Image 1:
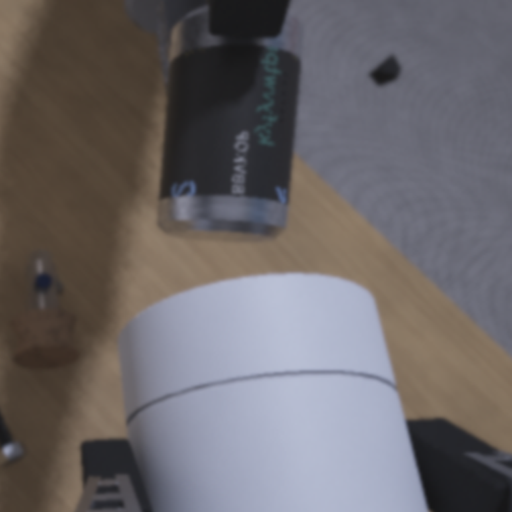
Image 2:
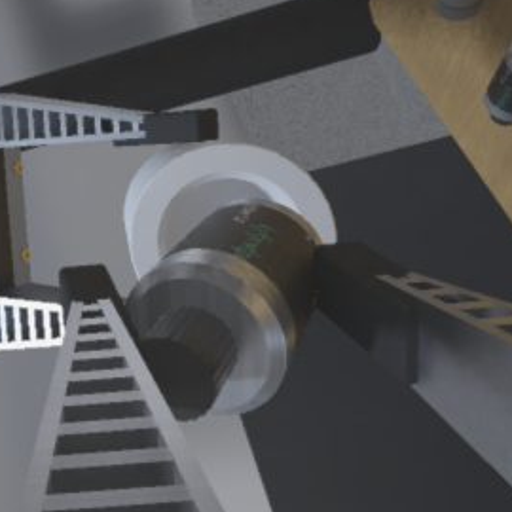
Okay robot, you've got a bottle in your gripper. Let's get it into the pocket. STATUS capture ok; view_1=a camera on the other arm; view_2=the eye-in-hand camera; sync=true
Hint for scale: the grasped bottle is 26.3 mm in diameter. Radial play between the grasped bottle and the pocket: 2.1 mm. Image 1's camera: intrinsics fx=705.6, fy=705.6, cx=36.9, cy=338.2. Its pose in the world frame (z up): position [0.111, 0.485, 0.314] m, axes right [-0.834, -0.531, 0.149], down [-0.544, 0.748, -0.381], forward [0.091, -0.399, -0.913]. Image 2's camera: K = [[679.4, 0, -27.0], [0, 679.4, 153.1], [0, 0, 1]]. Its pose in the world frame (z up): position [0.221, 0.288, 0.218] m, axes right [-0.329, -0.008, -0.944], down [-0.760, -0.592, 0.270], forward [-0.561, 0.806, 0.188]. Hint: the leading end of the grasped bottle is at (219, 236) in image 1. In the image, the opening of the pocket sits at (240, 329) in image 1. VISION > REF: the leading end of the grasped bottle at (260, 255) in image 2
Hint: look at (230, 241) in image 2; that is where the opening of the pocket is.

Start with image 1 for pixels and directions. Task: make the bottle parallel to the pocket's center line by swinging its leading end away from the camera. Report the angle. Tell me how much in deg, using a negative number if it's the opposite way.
-22
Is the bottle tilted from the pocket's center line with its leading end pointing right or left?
left
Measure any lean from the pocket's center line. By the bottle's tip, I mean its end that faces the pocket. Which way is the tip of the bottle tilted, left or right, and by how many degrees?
Left, 14 degrees
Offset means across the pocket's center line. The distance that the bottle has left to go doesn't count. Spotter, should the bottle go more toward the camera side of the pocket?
Yes
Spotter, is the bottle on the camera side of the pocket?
No
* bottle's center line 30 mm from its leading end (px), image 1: (231, 91)
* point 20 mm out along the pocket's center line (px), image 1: (225, 239)
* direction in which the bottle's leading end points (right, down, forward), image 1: [-0.07, 1.00, 0.06]
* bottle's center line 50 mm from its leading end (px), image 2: (182, 362)
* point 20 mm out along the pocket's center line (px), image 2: (247, 256)
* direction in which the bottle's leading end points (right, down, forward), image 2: [0.57, -0.21, 0.79]
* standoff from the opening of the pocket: 22 mm
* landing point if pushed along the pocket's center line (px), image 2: (239, 238)
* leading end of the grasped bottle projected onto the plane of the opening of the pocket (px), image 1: (235, 334)
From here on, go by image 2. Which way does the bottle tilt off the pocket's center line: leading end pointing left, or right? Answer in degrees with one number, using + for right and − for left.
24
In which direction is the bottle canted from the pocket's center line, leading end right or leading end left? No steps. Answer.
right
